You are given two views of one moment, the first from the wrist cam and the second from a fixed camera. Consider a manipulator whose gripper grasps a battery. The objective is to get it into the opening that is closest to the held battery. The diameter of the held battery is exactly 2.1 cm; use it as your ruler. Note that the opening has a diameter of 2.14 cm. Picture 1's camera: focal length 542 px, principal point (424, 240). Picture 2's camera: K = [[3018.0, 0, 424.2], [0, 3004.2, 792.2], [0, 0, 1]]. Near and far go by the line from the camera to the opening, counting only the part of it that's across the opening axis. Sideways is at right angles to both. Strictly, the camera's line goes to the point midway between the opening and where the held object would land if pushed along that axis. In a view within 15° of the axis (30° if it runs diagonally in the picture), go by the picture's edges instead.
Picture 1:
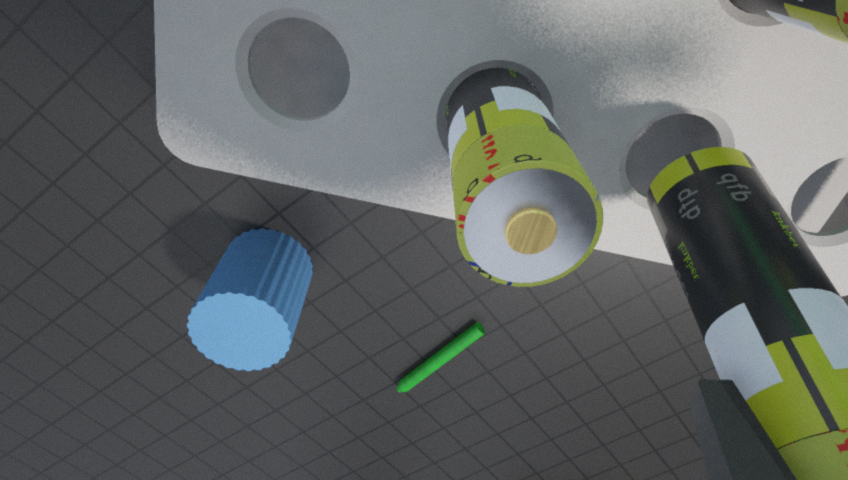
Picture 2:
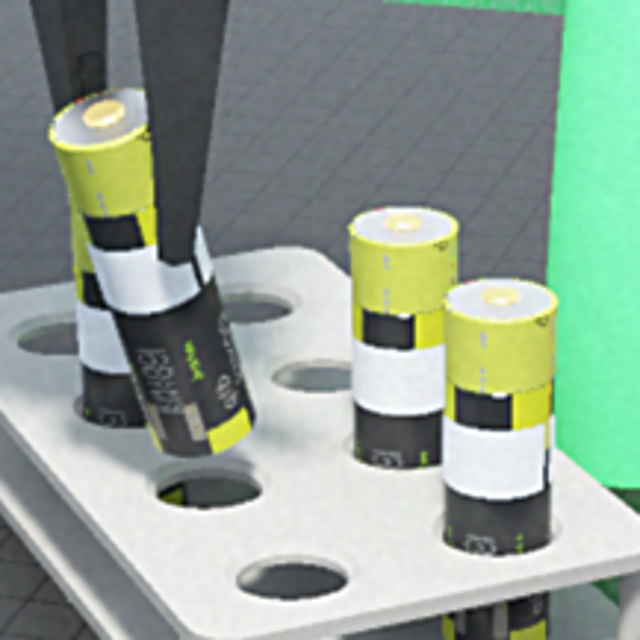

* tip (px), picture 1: (699, 186)
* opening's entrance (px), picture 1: (676, 162)
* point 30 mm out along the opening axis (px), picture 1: (742, 229)
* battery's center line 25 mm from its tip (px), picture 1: (748, 281)
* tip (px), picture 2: (205, 427)
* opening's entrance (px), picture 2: (208, 482)
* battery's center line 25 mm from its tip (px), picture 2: (171, 322)
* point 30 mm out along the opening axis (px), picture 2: (202, 341)
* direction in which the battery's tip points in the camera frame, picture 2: [0.21, 0.73, 0.65]
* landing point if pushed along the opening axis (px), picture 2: (207, 482)
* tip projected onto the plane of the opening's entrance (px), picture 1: (676, 162)

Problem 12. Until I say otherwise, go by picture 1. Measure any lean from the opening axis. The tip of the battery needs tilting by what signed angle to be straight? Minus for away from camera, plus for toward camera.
-12°

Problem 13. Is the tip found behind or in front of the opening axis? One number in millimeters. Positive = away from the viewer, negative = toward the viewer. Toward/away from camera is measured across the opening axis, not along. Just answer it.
0.1

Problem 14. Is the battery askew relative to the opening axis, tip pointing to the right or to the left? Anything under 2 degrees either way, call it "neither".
right

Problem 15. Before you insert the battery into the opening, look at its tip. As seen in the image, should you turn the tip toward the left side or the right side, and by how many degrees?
The left side, 12 degrees
